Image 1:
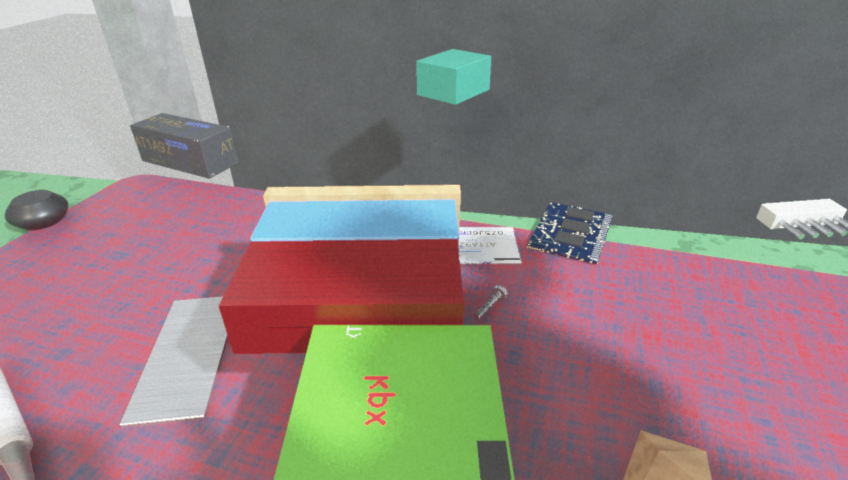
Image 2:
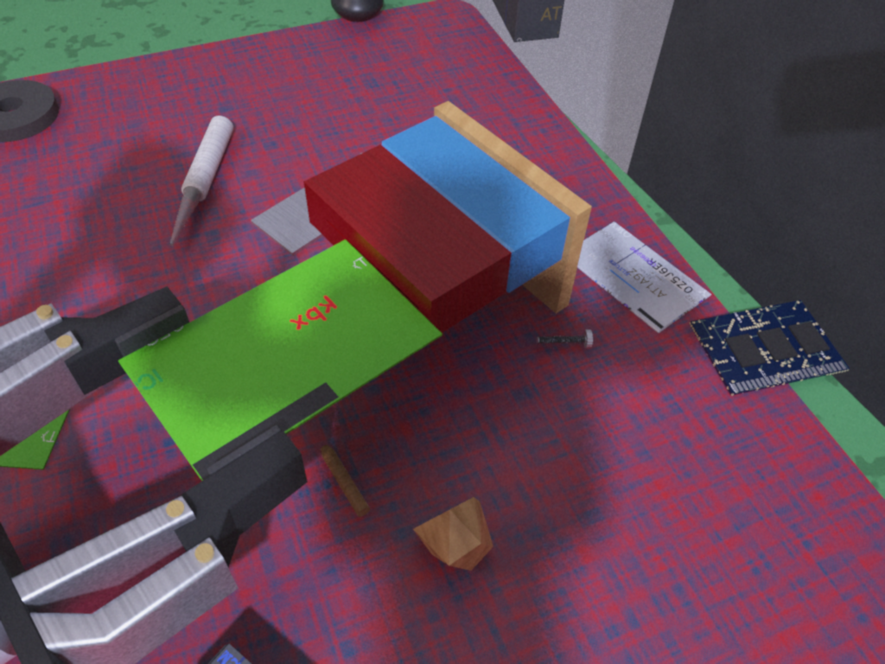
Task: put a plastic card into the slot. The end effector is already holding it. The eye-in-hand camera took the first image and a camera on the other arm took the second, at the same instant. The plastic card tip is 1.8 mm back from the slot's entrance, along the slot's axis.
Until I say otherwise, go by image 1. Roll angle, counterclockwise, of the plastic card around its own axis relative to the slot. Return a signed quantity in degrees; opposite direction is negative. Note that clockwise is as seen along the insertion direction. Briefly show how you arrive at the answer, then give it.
Across its tip, its midline runs from (318, 326) to (485, 326)
Matched to the slot, that would run from (318, 327) to (485, 325)
So it's rolled about 1° clockwise
Answer: -1

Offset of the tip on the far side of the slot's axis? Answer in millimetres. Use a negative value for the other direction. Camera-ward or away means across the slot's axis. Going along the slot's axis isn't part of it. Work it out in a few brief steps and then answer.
Image 1: tip at (402, 326), slot at (355, 327)
Image 2: tip at (391, 285), slot at (370, 262)
Let g be the gap along the axis, d the offset away from image 1's camera, and s the offset to the right in image 1
s ≈ 14.3 mm
In image 1 it looks -2.3 mm out along the axis: 0.69 g + 0.72 d - 0.05 s = -2.3
In image 2 it looks -2.5 mm out along the axis: 0.92 g + 0.33 d - 0.2 s = -2.5
Solving: g = 1.8 mm, d = -3.9 mm
Answer: -3.9
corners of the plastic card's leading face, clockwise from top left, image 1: (318, 325), (485, 325), (485, 327), (318, 327)
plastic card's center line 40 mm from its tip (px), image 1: (396, 440)
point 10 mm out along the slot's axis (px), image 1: (351, 351)
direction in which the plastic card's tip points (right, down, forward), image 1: [0.00, -0.55, 0.83]
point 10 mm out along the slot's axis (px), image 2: (347, 275)
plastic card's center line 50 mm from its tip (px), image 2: (265, 358)
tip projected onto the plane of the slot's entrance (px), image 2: (395, 282)
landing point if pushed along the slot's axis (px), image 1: (402, 322)

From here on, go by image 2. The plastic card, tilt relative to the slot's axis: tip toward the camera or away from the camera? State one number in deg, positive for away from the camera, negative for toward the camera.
0
